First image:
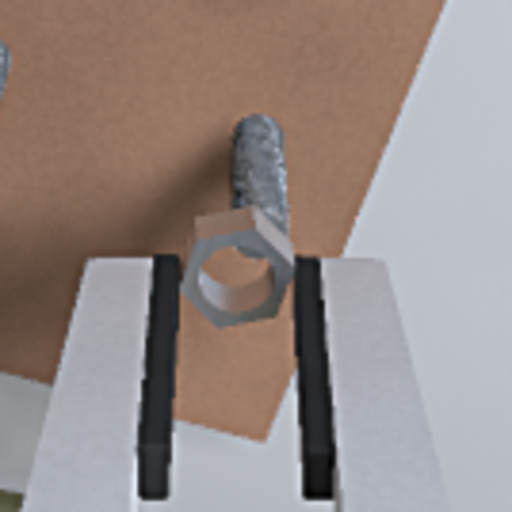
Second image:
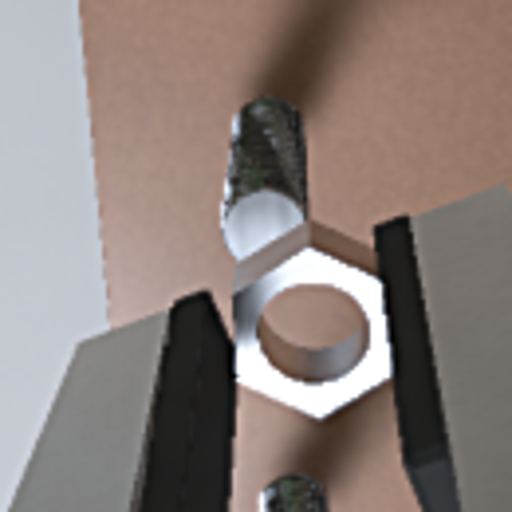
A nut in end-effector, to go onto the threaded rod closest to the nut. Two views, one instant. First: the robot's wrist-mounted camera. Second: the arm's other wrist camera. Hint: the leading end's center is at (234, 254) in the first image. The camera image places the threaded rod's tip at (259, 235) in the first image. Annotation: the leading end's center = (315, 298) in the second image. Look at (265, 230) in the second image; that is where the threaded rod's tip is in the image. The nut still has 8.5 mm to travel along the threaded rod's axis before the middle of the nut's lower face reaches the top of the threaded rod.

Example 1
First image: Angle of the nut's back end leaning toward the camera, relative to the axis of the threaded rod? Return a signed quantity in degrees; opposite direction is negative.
2.2
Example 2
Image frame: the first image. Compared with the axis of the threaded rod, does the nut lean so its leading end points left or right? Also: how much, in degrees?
left, 2.3°
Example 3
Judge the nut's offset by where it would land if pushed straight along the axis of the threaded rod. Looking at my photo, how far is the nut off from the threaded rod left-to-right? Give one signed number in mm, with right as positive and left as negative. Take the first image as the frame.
-2.5 mm
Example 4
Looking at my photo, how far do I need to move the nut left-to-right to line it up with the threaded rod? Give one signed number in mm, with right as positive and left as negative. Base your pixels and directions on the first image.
+2.5 mm
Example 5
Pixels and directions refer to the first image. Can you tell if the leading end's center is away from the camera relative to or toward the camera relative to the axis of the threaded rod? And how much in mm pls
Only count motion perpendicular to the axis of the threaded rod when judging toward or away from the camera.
toward, 2.6 mm
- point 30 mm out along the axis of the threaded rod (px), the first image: (263, 403)
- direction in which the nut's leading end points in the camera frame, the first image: [-0.01, -0.43, 0.90]
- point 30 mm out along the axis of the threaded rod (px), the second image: (256, 429)
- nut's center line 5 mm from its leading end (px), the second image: (314, 333)
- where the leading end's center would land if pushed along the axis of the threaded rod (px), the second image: (313, 250)
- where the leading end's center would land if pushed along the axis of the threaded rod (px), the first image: (235, 212)
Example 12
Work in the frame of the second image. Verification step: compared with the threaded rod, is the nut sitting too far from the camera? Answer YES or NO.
YES
